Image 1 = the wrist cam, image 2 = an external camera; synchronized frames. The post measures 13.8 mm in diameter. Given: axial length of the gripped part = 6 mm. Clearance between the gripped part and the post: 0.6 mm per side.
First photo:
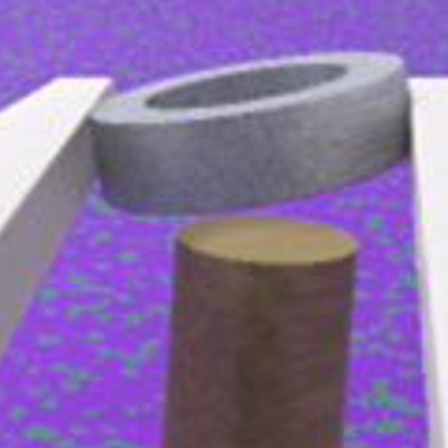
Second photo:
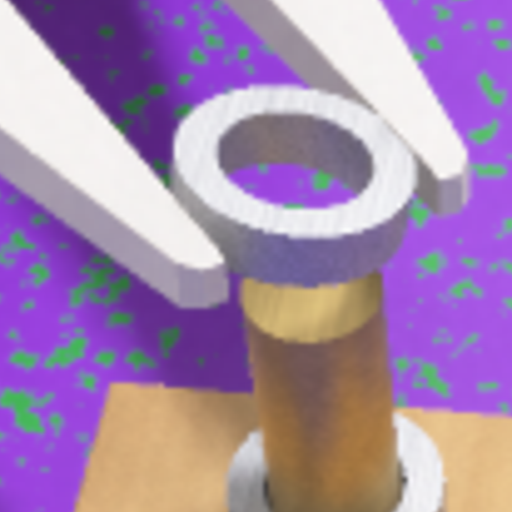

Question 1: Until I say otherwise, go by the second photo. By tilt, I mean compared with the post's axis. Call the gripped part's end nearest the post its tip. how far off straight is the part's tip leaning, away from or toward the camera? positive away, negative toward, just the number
-5.9°

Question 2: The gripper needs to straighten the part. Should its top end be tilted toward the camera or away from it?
toward

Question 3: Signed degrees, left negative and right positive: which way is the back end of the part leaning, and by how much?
+11.7°

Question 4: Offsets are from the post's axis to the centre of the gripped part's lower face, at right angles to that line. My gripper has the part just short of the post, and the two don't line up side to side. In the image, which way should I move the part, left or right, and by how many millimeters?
Right, 1 mm

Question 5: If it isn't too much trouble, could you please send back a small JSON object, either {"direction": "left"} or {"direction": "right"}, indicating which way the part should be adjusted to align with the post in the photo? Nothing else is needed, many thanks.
{"direction": "right"}

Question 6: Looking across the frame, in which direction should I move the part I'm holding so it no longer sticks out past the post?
To the right.

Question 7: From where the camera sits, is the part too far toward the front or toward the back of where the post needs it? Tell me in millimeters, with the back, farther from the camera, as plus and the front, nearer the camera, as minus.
+5 mm
